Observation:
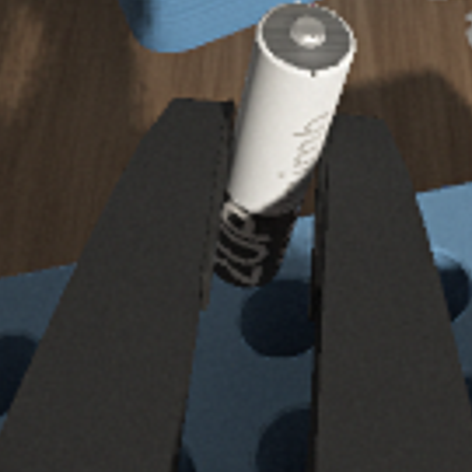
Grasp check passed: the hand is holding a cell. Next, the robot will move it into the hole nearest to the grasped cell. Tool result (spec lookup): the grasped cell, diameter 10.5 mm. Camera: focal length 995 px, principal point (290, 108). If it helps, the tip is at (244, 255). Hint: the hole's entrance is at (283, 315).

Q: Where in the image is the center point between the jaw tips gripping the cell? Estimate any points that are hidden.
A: (277, 122)
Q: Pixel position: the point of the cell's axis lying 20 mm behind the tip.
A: (268, 170)
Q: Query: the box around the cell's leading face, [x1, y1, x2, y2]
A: [208, 224, 280, 287]
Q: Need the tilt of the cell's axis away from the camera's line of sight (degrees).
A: 32°
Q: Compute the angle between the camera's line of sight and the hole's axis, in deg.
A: 32°
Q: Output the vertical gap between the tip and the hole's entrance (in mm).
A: 13.4 mm
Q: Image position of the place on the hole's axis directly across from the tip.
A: (267, 264)
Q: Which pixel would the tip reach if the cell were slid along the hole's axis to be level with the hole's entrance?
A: (261, 306)
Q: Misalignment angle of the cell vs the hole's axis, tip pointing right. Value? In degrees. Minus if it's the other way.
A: -18
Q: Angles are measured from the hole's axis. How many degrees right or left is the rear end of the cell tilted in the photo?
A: 18° right.
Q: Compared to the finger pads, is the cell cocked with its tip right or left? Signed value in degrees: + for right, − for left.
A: -6
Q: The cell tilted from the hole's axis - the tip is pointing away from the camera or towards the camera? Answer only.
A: away
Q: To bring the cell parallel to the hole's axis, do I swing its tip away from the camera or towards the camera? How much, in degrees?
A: towards, 8°
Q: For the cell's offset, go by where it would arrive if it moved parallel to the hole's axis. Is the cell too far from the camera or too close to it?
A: Too far from the camera, by 2.6 mm.
